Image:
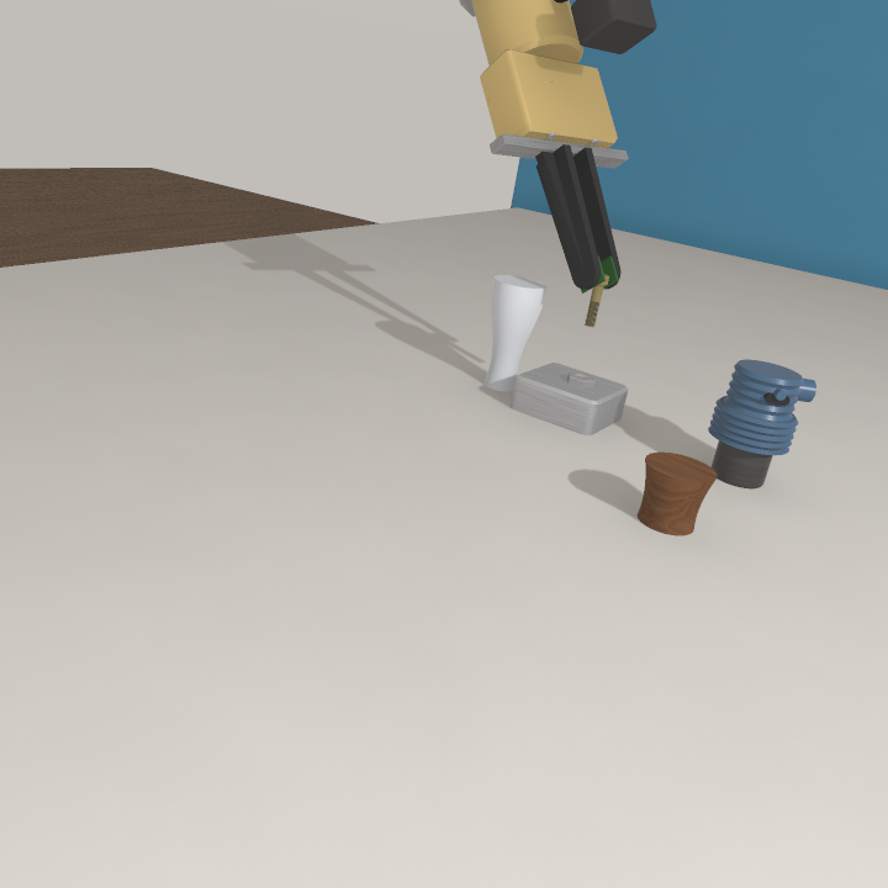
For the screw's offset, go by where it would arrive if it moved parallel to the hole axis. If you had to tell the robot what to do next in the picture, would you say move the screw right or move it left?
I'd say move it right.

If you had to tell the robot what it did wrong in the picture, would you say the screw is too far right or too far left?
I'd say it's too far left.

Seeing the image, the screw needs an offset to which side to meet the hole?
The right
